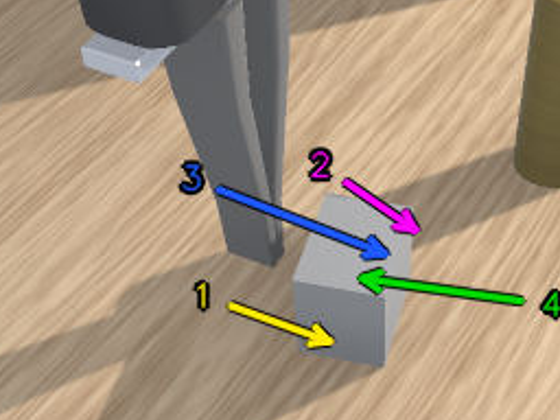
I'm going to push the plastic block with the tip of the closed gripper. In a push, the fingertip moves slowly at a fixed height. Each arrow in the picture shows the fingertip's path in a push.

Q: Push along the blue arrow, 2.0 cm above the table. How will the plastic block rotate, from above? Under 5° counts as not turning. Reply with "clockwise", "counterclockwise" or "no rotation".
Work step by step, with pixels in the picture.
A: The push goes from (219, 190) to (384, 253).
In the picture, it goes mostly right.
The center of mass is at (355, 280).
The push's line passes above the center of mass.
Pushing right, above the center of mass, turns it clockwise.
Answer: clockwise
